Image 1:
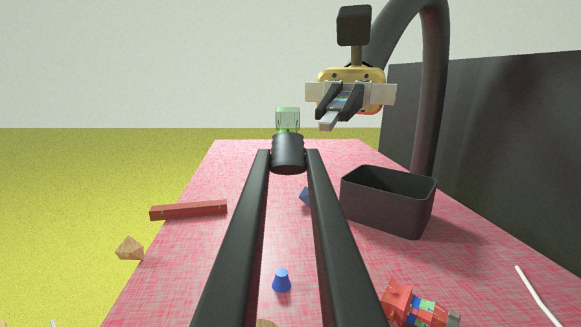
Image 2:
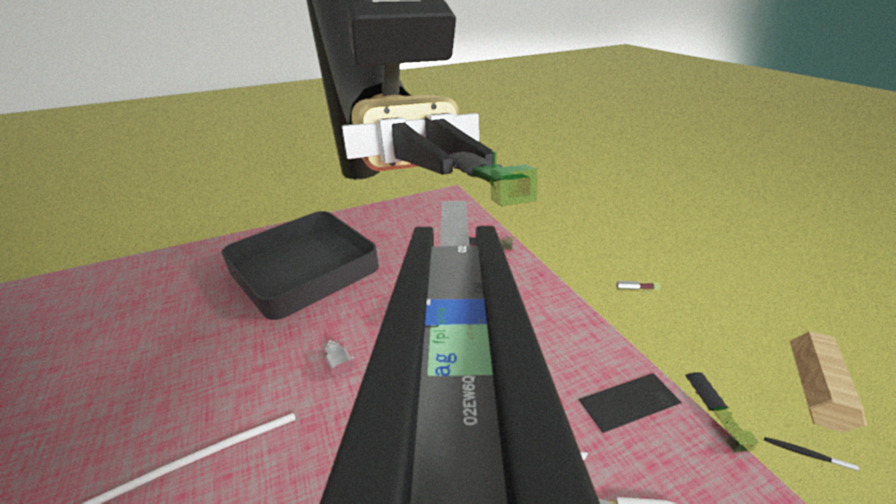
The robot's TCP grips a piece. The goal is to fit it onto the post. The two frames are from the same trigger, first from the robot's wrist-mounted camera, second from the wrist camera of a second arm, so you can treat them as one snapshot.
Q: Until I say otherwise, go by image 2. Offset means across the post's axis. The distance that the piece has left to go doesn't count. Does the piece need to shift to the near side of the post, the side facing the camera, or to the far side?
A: far
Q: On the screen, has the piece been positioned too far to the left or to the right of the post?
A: It has been positioned too far to the right.
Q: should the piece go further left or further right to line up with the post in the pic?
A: further left
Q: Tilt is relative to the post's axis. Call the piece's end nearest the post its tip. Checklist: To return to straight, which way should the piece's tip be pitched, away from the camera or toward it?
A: The tip should be pitched 4° away from the camera.
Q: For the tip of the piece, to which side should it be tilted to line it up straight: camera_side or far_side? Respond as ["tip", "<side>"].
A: ["tip", "far_side"]
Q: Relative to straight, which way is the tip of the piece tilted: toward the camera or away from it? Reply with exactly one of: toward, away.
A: toward
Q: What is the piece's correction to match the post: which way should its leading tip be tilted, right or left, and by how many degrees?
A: Left, 19 degrees
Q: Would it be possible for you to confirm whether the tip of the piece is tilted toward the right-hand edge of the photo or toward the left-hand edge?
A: It is tilted toward the right-hand edge.
